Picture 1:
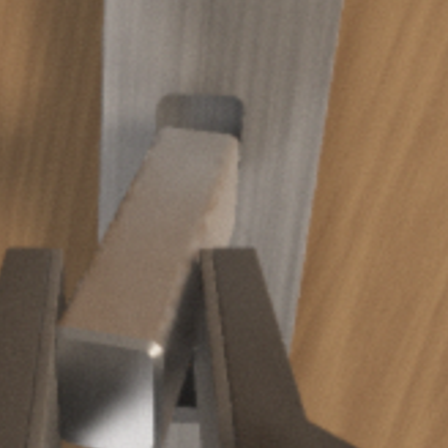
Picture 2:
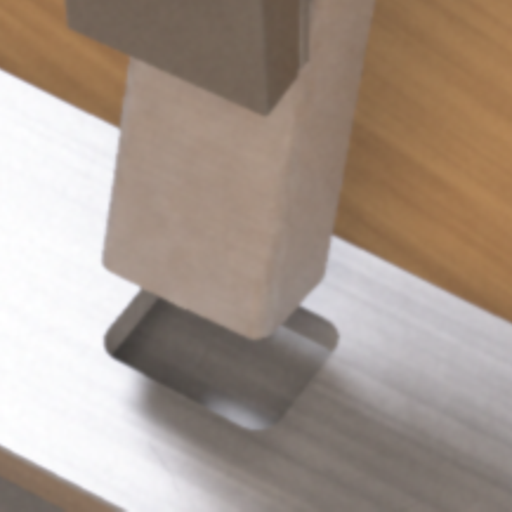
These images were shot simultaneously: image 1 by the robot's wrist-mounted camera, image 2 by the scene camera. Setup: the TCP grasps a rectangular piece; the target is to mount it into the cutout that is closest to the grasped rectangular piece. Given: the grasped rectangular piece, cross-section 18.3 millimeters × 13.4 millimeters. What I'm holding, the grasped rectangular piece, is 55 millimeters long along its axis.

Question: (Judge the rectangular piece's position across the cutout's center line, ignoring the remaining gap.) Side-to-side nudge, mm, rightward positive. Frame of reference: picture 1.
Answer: 0.7 mm
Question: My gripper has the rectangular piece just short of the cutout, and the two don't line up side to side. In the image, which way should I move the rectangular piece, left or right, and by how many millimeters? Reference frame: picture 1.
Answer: Right, 0.7 mm
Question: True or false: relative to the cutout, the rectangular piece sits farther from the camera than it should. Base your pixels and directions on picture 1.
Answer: True
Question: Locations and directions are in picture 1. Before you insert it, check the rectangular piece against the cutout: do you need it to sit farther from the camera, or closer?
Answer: Closer
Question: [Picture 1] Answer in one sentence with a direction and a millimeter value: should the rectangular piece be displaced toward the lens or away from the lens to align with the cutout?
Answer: It should be displaced 1.1 mm toward the lens.
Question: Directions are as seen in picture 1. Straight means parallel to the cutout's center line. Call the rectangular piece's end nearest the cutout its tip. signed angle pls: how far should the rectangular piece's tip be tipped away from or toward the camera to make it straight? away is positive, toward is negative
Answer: -2°
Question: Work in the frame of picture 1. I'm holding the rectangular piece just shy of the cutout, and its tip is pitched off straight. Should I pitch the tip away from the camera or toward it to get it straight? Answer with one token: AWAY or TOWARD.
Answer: TOWARD
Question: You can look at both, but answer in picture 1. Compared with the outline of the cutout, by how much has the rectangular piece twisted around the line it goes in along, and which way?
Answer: Anticlockwise, 2°.
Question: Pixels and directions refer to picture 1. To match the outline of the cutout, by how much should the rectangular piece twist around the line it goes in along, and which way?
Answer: Clockwise, 2°.
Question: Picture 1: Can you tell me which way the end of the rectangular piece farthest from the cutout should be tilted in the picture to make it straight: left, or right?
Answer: Right
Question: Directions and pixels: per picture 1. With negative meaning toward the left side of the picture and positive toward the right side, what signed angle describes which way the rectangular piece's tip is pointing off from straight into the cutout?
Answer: +14°
